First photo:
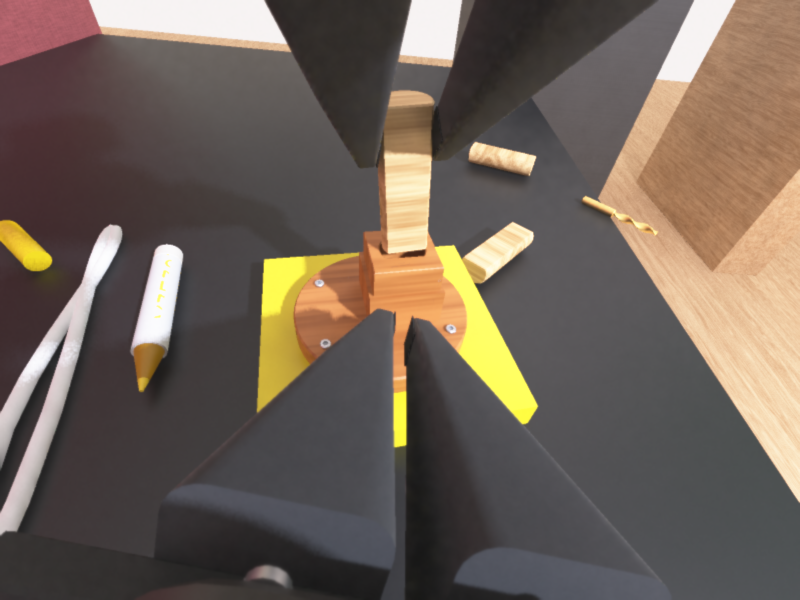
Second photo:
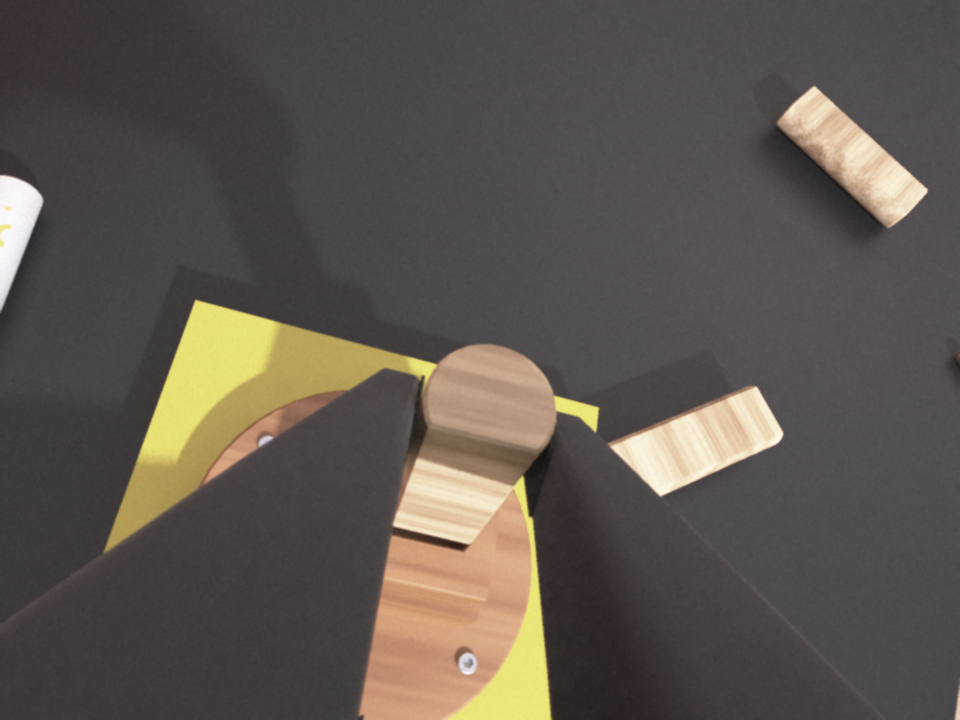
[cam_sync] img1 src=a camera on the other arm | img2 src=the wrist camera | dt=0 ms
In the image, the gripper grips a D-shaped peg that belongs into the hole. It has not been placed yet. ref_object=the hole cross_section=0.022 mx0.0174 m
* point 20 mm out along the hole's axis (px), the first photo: [406, 211]
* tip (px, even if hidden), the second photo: [436, 509]
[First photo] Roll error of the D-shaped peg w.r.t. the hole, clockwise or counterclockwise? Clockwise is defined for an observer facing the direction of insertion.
clockwise
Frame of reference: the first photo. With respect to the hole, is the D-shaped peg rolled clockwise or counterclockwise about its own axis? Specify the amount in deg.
clockwise, 2°
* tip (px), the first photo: [404, 244]
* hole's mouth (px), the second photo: [430, 513]
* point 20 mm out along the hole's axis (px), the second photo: [450, 489]
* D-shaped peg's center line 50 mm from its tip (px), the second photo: [475, 433]
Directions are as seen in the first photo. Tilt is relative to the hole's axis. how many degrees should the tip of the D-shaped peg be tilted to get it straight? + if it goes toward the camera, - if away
+2°
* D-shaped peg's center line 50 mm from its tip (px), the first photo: [404, 138]
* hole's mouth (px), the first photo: [402, 248]
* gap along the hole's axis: 0.0020 m
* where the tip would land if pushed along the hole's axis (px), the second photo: [434, 511]
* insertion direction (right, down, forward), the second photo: [-0.26, 0.40, 0.88]
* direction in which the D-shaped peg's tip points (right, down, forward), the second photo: [-0.17, 0.42, 0.89]
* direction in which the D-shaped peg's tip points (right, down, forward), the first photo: [0.01, 0.70, 0.72]
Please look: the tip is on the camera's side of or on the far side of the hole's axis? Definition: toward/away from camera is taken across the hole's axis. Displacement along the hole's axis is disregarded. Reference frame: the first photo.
far side
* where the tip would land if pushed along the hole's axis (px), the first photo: [403, 247]
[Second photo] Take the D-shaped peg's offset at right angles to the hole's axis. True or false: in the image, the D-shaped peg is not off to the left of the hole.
True
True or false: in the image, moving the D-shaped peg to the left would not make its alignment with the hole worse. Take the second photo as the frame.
True
